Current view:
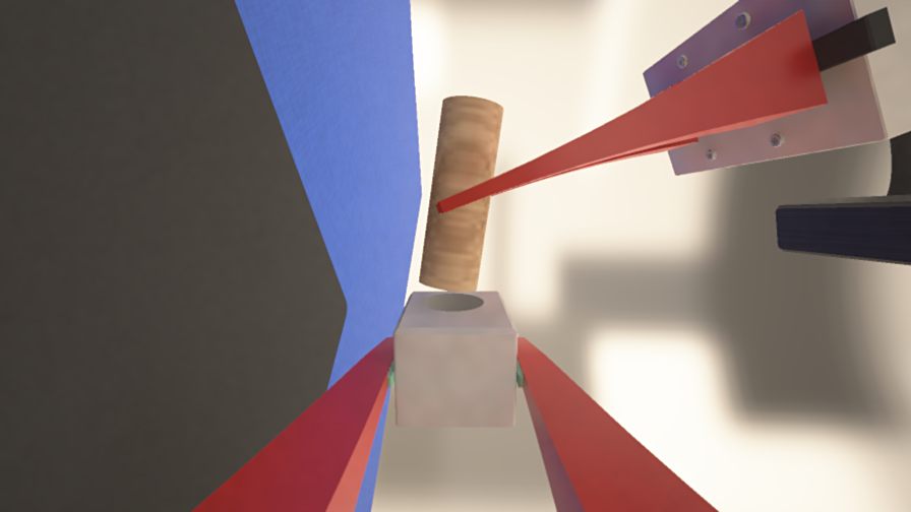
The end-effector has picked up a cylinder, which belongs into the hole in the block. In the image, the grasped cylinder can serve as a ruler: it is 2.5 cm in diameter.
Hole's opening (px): (453, 301)
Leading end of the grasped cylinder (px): (447, 284)
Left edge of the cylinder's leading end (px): (418, 280)
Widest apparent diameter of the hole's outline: 61 px
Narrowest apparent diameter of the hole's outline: 18 px
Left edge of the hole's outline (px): (423, 301)
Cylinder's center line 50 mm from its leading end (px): (464, 165)
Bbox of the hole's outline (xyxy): [423, 293, 483, 311]
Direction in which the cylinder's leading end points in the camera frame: [-0.14, 0.98, 0.10]
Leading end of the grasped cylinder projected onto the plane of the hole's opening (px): (447, 302)
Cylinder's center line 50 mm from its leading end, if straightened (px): (447, 163)
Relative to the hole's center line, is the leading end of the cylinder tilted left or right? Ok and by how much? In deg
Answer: Left, 8°
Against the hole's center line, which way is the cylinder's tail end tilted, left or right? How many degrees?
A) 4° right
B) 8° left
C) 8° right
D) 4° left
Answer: C
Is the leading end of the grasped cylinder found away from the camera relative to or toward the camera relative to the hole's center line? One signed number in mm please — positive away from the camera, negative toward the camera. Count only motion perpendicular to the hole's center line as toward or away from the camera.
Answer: -1.6
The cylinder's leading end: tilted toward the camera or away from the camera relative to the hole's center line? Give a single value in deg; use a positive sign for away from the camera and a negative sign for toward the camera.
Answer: -3
